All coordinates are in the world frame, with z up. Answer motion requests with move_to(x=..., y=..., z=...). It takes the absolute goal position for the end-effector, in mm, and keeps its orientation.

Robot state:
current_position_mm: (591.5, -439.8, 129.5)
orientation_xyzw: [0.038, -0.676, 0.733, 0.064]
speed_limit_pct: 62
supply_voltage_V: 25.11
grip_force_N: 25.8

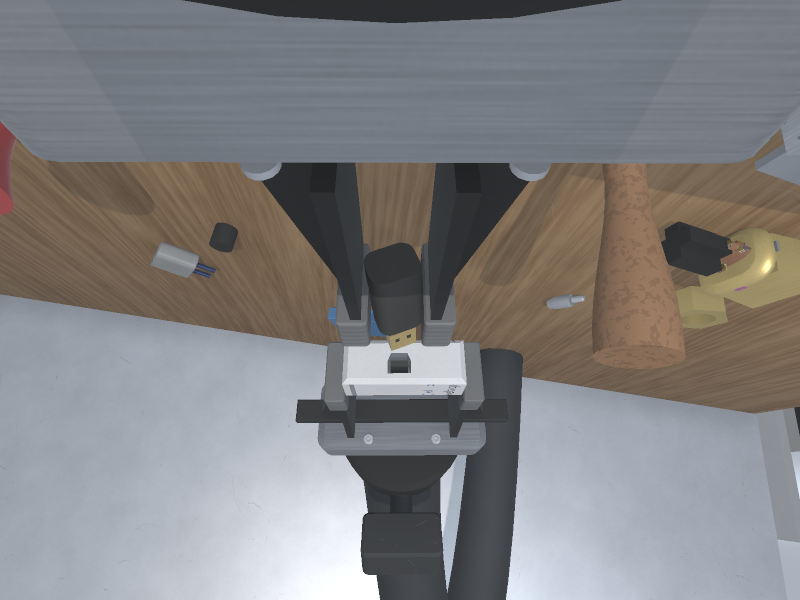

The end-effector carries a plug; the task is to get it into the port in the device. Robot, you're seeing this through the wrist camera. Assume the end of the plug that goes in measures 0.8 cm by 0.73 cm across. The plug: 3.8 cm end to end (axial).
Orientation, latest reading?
[0.038, -0.676, 0.733, 0.064]
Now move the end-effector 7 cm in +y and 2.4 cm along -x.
move_to(x=567.5, y=-369.8, z=129.5)
